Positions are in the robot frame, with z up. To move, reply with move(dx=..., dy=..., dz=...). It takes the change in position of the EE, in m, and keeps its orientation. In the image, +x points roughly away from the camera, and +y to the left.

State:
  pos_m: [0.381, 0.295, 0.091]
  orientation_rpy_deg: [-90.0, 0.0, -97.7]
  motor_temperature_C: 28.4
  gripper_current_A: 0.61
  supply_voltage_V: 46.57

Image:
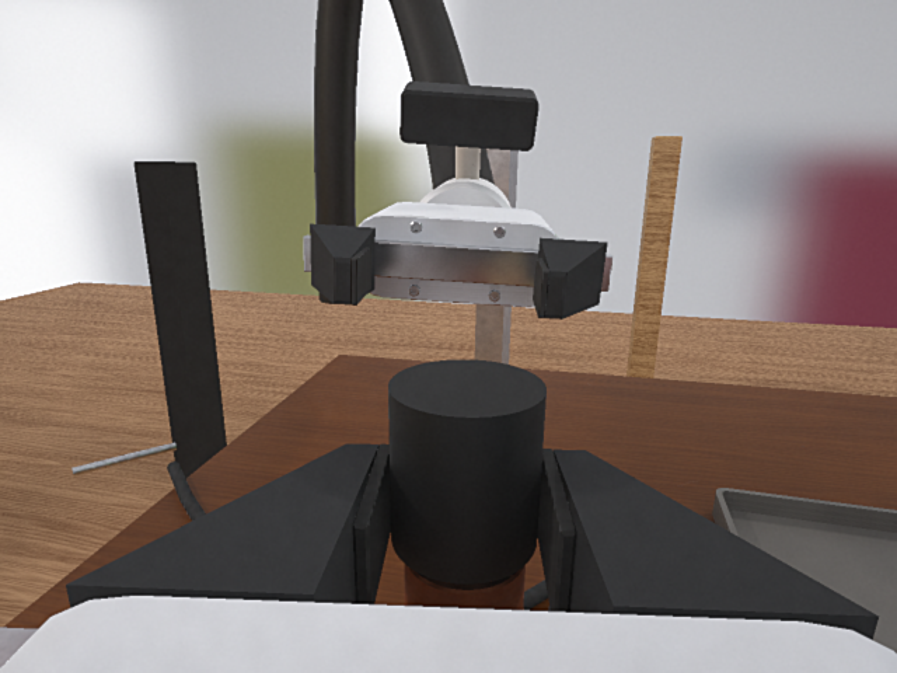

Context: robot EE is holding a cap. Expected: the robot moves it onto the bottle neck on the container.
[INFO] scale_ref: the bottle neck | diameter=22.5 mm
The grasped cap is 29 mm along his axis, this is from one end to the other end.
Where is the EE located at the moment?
[0.381, 0.295, 0.091]

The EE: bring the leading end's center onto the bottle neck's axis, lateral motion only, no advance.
move(dx=0.000, dy=0.000, dz=0.000)

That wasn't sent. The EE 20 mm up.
move(dx=0.000, dy=0.000, dz=0.020)
